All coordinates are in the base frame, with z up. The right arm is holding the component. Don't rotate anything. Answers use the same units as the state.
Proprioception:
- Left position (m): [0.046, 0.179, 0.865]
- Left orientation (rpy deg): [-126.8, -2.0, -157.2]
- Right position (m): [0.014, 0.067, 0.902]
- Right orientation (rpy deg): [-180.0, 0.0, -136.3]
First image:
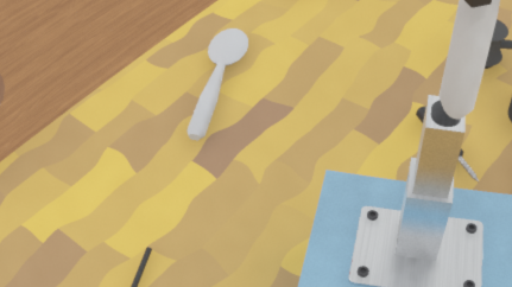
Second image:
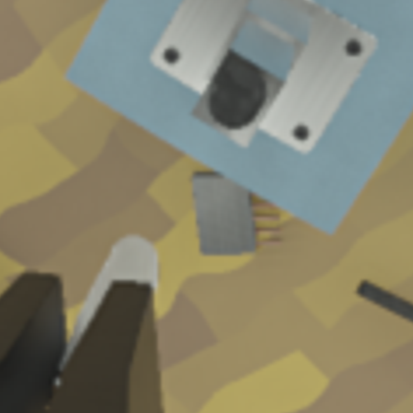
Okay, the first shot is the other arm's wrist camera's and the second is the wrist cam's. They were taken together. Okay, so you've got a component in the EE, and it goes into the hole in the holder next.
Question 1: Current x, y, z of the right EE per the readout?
[0.014, 0.067, 0.902]
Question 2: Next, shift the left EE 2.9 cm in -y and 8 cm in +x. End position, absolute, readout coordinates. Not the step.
[0.126, 0.150, 0.865]
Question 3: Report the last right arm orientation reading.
[-180.0, 0.0, -136.3]
